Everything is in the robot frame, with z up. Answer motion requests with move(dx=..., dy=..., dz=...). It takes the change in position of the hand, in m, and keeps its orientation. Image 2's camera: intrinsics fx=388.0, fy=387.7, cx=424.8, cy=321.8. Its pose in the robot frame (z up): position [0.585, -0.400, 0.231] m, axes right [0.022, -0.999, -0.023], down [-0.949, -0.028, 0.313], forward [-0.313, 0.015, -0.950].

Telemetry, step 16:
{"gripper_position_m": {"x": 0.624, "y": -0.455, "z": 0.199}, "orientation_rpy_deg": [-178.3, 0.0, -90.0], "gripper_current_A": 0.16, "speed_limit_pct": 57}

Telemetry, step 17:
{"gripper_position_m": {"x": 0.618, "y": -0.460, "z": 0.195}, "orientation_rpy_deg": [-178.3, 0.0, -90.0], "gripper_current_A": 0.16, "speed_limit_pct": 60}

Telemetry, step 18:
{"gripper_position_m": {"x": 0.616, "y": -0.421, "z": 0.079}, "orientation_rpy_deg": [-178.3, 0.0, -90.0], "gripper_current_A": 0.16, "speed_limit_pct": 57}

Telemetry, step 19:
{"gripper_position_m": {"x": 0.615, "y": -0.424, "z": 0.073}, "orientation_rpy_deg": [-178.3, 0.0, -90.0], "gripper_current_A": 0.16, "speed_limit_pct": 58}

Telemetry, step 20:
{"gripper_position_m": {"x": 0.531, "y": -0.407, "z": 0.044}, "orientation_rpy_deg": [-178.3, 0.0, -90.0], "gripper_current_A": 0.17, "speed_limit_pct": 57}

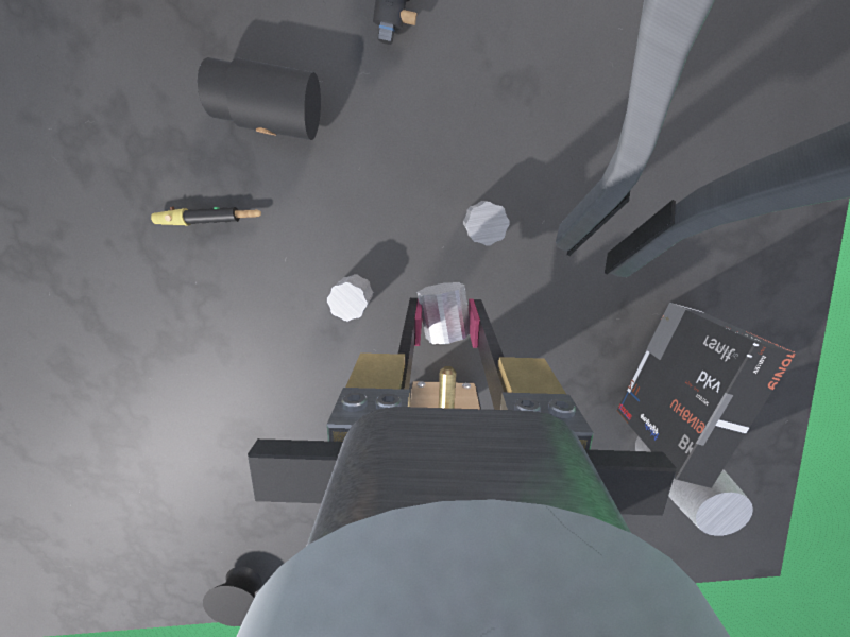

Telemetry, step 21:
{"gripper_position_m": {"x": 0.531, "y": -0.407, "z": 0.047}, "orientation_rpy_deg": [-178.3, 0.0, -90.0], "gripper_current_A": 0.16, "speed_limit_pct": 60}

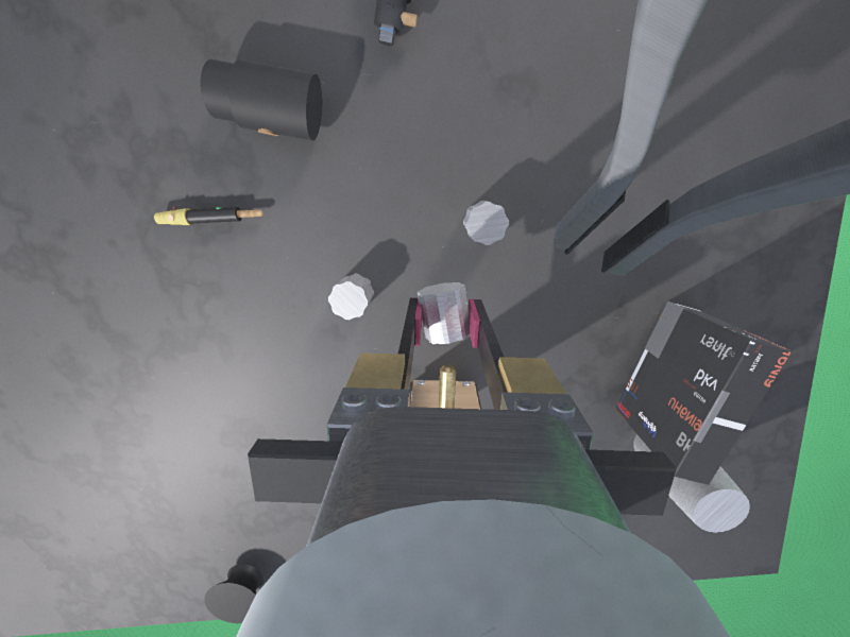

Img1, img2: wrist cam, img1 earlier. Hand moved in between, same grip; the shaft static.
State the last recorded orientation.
[-178.3, 0.0, -90.0]

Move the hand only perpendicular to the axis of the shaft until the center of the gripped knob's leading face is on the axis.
move(dx=0.000, dy=0.000, dz=0.005)

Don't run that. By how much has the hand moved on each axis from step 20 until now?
{"x": 0.000, "y": 0.000, "z": 0.003}
